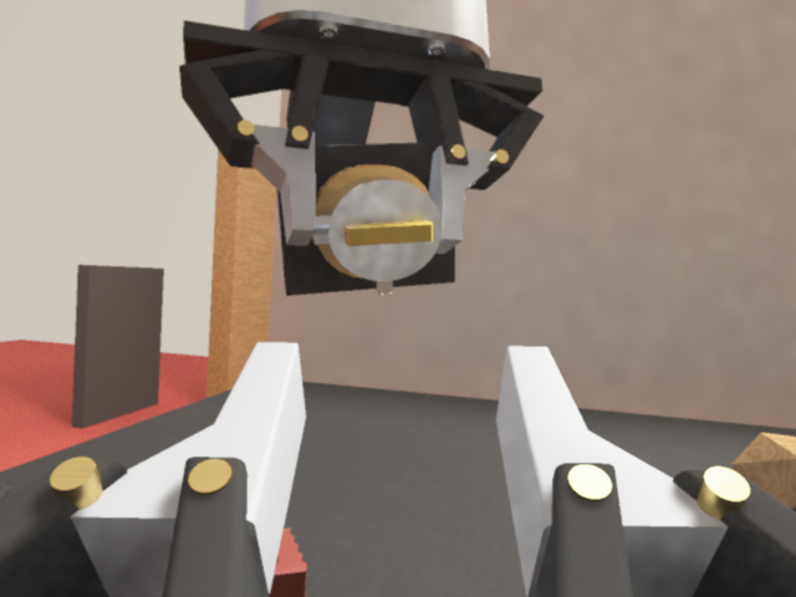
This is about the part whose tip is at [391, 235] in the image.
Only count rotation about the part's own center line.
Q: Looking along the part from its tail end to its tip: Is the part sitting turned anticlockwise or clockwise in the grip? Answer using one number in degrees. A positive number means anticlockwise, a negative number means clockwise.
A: -8
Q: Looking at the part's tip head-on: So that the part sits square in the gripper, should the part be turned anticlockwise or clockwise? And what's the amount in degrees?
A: clockwise, 8 degrees
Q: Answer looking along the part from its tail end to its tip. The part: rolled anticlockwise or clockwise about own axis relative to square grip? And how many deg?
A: clockwise, 8 degrees
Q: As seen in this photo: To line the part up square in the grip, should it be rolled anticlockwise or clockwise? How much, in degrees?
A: clockwise, 8 degrees
